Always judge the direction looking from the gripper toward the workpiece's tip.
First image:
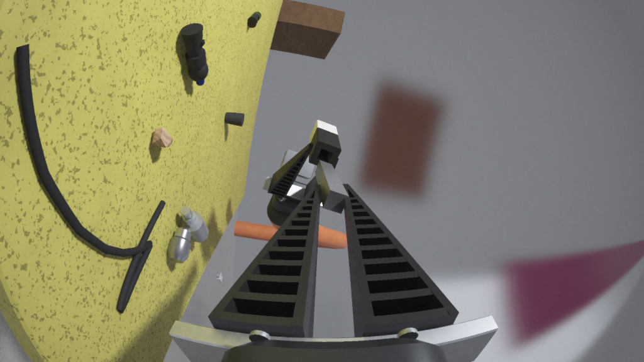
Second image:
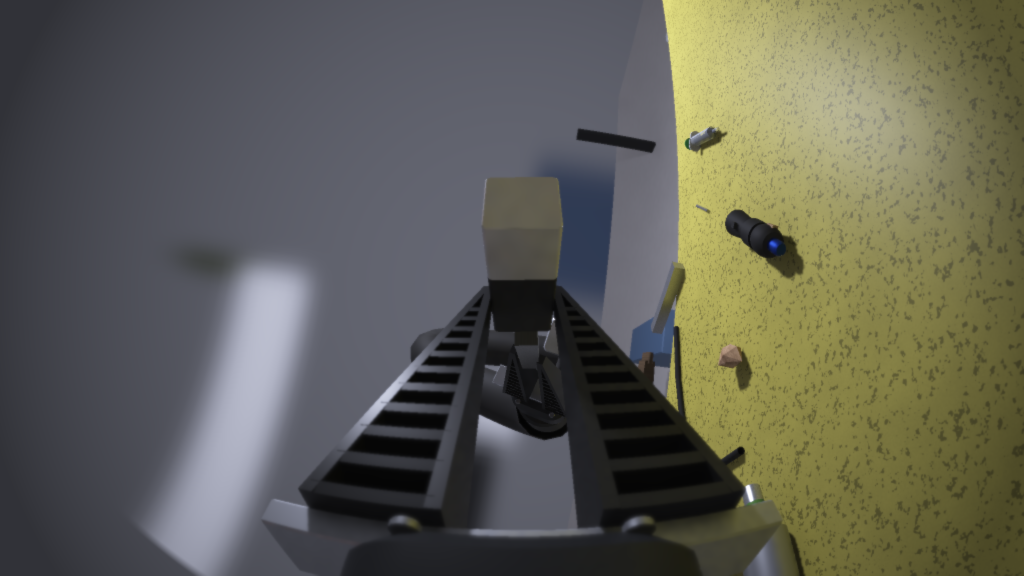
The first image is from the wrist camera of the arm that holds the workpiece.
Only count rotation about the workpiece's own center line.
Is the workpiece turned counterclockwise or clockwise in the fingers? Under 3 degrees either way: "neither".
Clockwise
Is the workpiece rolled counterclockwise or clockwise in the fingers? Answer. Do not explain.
Clockwise
